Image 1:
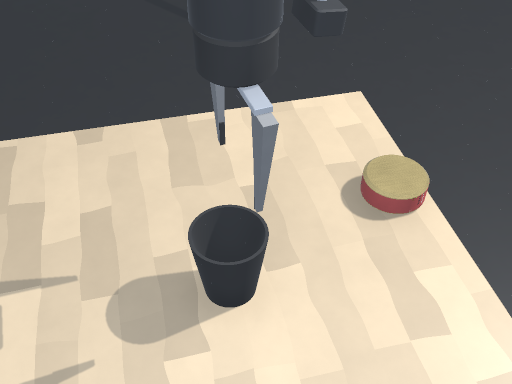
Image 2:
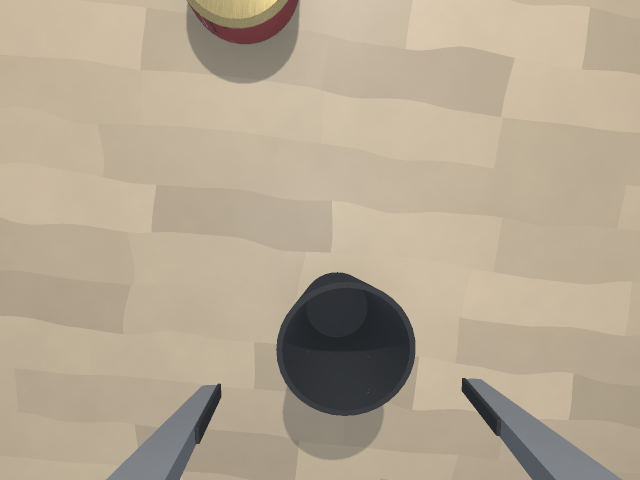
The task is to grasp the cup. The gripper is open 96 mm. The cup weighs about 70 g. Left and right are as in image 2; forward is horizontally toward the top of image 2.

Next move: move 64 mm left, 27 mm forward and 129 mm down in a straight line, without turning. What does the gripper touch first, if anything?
The cup
